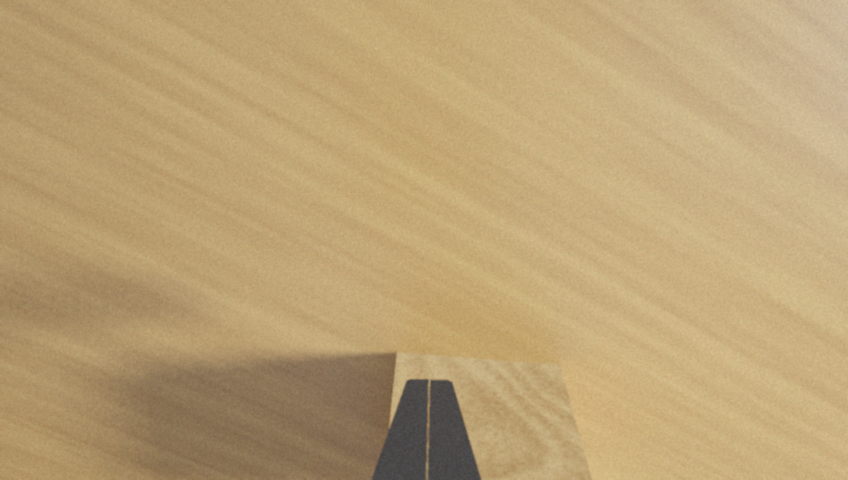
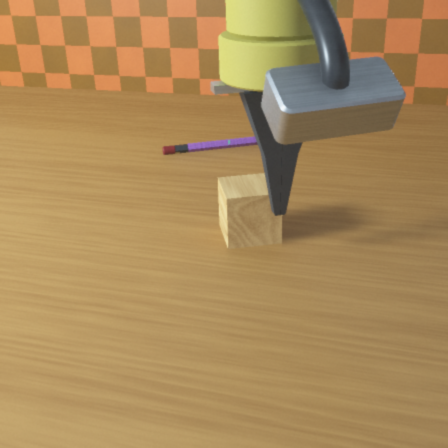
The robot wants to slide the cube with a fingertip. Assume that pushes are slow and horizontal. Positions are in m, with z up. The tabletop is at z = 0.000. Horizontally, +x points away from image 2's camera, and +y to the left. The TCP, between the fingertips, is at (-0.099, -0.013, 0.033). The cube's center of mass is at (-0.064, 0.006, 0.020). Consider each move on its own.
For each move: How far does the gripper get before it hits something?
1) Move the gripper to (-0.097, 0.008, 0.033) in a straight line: All the way
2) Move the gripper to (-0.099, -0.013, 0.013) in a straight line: All the way
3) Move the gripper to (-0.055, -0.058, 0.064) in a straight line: All the way
